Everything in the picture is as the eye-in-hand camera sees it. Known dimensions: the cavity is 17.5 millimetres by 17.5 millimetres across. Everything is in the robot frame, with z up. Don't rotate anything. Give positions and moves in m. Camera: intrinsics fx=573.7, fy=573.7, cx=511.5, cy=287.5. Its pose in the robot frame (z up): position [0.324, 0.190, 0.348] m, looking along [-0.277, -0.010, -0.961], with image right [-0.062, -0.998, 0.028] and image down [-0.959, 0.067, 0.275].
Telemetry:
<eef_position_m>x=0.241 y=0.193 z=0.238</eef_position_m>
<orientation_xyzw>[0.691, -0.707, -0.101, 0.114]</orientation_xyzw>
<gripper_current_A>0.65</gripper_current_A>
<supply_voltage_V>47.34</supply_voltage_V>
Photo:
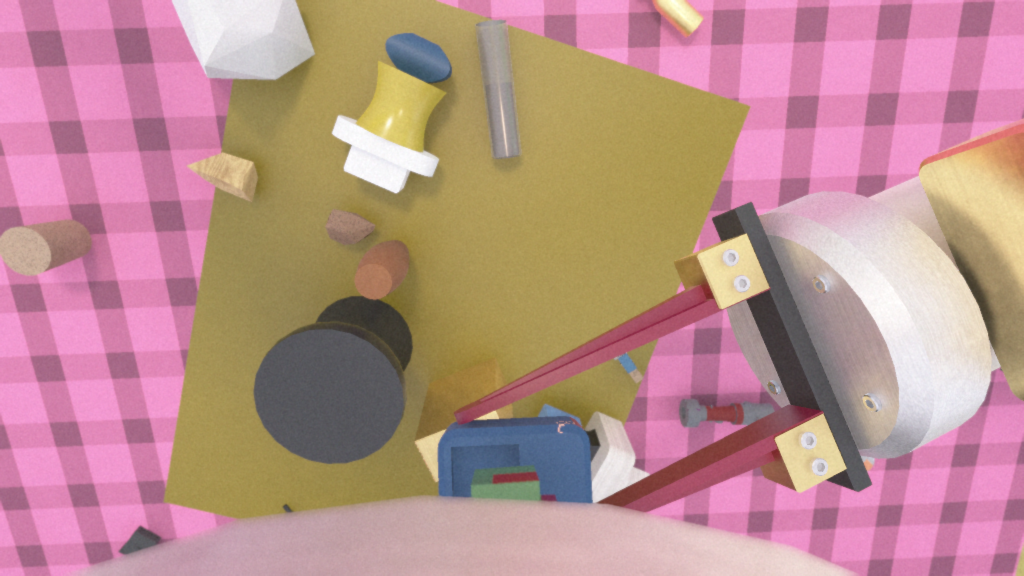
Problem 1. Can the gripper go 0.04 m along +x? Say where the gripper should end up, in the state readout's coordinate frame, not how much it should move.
x=0.281 y=0.193 z=0.238
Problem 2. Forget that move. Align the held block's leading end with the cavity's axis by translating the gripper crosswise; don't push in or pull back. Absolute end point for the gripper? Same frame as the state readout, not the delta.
x=0.244 y=0.198 z=0.237
